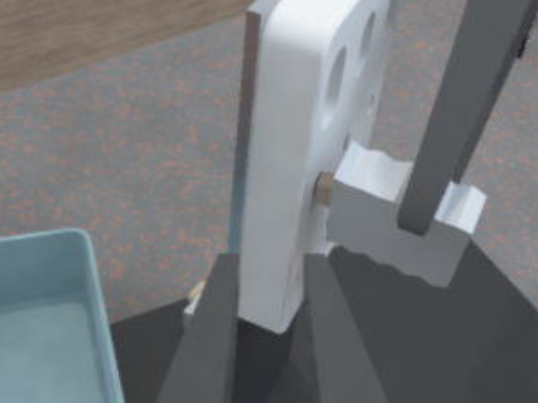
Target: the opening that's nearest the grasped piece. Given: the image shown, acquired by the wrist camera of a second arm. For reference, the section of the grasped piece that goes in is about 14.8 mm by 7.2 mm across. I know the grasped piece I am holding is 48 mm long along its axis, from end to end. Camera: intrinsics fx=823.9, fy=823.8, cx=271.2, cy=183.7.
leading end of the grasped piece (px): [319, 186]
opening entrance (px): [315, 192]
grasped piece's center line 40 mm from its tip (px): [440, 234]
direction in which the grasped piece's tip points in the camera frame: [-0.91, -0.37, 0.21]
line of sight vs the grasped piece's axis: 81°
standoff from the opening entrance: 0.5 mm
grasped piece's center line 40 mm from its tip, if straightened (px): [441, 230]
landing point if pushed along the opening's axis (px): [318, 185]

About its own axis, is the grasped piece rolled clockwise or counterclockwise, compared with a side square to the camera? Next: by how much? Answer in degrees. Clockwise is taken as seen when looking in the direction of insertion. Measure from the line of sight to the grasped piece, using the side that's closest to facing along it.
clockwise, 30°

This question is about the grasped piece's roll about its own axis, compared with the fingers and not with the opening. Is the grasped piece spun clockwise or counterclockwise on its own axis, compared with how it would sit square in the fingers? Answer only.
clockwise

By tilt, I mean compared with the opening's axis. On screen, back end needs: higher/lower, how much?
Higher, 2°

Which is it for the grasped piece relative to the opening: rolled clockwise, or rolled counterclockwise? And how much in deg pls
counterclockwise, 18°

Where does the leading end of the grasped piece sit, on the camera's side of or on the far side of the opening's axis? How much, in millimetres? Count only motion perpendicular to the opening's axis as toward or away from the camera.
Unclear from this view: somewhere between 10.0 mm to the camera's side and 3.0 mm to the far side. I'd look again from closer, or from another side.
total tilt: 3°
